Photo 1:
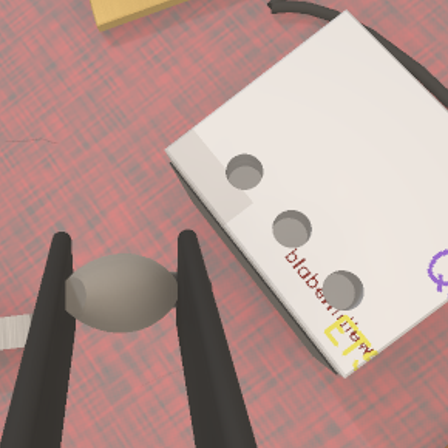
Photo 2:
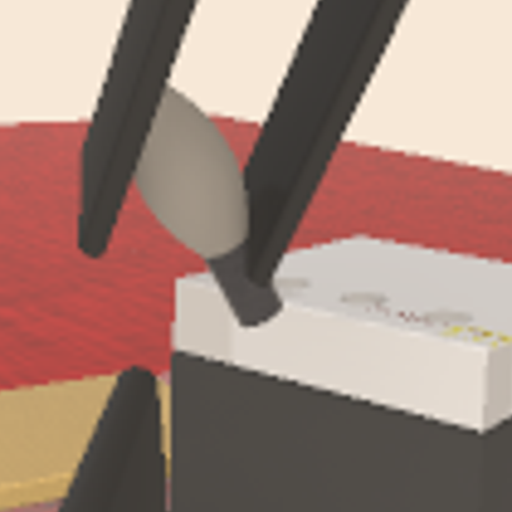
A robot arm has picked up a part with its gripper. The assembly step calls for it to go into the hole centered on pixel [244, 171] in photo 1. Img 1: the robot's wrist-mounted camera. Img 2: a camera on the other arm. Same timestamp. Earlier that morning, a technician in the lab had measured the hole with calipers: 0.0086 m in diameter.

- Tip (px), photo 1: [198, 288]
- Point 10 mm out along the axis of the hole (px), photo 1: [243, 161]
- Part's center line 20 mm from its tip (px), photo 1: [142, 291]
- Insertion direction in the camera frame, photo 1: [0.19, 0.21, 0.96]
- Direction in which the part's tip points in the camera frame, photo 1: [0.63, 0.11, 0.77]
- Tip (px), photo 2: [261, 314]
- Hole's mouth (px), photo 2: [287, 282]
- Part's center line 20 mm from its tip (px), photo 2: [203, 205]
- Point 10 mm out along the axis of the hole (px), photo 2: [289, 227]
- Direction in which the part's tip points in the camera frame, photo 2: [0.38, 0.83, 0.41]
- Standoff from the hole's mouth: 1.9 mm
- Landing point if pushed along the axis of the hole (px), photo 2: [261, 325]
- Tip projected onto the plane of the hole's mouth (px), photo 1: [199, 288]
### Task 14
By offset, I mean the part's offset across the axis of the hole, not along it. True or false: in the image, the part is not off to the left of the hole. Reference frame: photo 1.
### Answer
False
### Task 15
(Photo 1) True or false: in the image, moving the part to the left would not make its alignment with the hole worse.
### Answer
False
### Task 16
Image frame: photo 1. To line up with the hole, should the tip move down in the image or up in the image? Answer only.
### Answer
Up
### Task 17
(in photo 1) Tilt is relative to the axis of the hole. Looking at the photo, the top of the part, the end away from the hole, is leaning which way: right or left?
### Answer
left
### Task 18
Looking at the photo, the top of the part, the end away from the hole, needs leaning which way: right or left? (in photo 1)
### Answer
right
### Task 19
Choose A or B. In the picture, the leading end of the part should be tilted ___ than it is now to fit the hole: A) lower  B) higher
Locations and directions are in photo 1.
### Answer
A
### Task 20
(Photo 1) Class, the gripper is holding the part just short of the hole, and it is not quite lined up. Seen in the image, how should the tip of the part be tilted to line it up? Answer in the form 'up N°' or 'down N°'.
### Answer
down 3°
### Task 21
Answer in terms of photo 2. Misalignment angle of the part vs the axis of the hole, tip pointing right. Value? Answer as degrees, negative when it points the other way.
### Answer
26
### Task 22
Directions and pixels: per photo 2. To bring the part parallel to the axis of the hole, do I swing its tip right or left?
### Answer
Left
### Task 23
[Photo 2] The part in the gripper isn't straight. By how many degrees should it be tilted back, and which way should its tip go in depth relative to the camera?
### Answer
11°, tip toward the camera
